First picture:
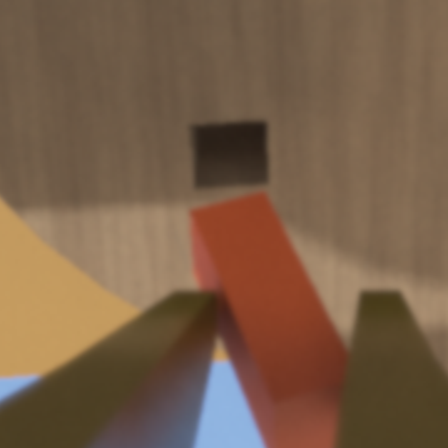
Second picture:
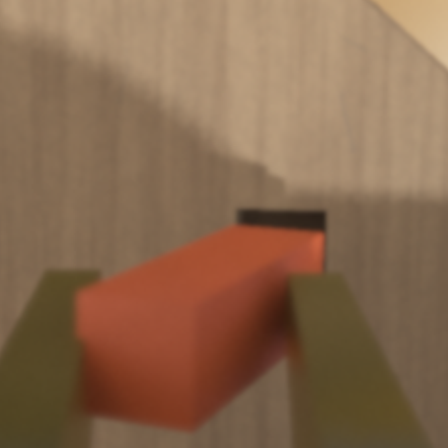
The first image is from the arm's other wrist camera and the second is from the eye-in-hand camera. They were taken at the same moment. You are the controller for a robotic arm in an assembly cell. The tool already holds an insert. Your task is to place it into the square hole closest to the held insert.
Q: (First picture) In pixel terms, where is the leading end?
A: (229, 232)
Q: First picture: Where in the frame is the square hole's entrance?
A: (229, 155)
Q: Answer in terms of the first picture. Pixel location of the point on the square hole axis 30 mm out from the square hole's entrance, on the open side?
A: (227, 385)
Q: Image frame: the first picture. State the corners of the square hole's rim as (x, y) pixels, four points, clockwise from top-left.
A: (189, 125), (266, 120), (269, 184), (193, 189)
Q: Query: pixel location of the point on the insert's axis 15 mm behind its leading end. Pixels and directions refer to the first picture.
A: (280, 343)
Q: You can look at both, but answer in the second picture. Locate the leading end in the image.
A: (276, 275)
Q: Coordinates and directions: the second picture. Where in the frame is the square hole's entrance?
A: (280, 254)
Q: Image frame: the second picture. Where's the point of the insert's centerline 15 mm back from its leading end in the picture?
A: (198, 322)
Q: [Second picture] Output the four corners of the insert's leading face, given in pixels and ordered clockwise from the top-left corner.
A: (232, 225), (323, 232), (320, 327), (230, 317)
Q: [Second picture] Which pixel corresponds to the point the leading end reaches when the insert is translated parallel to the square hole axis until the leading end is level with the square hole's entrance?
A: (280, 247)
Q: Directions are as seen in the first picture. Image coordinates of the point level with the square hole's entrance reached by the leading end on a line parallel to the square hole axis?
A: (229, 160)
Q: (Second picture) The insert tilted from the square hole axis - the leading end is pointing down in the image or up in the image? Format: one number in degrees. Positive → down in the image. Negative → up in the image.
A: 1
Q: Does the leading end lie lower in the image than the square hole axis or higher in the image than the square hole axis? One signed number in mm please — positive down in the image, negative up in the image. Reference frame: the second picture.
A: -0.6
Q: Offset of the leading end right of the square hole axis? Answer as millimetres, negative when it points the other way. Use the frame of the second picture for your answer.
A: 0.0
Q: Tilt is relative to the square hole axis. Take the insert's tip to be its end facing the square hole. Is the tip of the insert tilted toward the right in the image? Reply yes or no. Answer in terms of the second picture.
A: yes
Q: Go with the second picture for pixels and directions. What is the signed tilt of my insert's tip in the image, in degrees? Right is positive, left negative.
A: 17°
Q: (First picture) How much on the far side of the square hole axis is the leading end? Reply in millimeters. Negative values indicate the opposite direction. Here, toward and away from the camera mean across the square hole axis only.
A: 0.6
